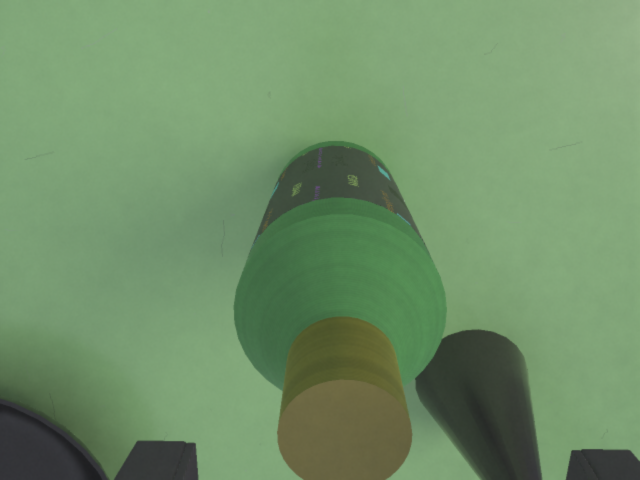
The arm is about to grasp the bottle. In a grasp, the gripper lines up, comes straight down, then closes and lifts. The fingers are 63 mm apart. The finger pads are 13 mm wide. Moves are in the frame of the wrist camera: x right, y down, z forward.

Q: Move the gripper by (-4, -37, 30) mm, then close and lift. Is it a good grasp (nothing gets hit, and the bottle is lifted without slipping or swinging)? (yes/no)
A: no
